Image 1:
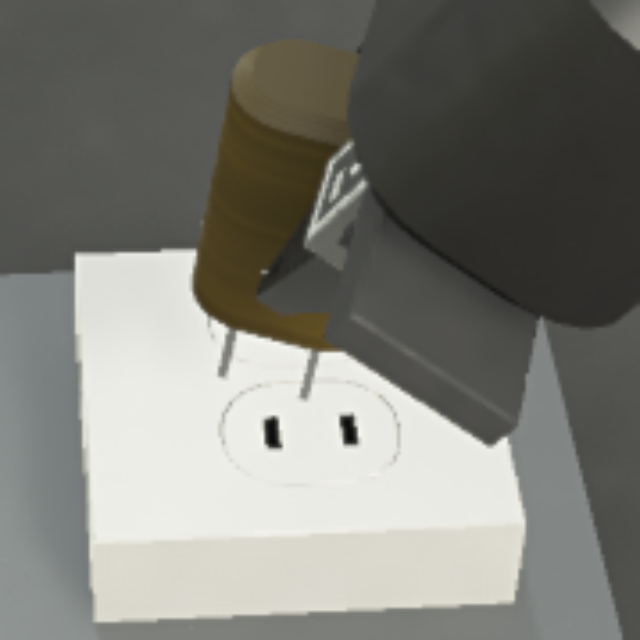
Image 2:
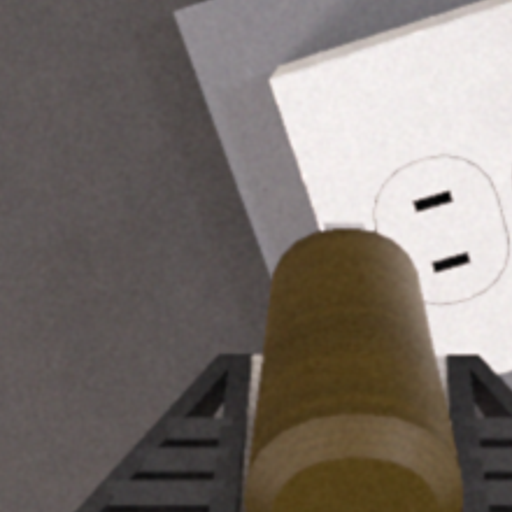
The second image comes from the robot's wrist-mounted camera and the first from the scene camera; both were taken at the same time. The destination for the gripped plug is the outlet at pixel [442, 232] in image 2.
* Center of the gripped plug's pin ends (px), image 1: [266, 376]
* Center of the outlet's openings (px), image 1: [310, 431]
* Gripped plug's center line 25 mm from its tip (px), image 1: [294, 259]
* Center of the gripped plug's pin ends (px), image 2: [343, 263]
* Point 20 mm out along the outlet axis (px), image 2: [454, 269]
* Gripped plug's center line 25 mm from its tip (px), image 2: [346, 353]
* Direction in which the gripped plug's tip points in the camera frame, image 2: [-0.02, -0.42, 0.91]
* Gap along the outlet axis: 30 mm
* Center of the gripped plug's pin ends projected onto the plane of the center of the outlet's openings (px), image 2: [344, 208]
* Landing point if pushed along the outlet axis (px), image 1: [259, 508]
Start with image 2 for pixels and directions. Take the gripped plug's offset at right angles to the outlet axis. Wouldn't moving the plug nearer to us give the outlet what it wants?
No
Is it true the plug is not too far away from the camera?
Yes
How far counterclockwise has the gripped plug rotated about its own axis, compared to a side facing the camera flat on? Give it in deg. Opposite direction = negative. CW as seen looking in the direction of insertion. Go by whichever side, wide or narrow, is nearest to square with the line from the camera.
-1.9
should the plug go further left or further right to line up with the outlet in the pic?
further right
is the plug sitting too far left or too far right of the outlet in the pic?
too far left
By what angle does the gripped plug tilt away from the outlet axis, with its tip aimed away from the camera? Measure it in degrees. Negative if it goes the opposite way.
-7.3
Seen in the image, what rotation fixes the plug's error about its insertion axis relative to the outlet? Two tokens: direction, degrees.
anticlockwise 17.5
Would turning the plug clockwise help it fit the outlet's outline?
No.
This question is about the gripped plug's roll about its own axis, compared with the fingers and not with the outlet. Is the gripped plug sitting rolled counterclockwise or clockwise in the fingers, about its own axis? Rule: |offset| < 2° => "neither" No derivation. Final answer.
neither
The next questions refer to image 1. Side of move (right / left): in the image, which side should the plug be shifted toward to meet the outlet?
Right
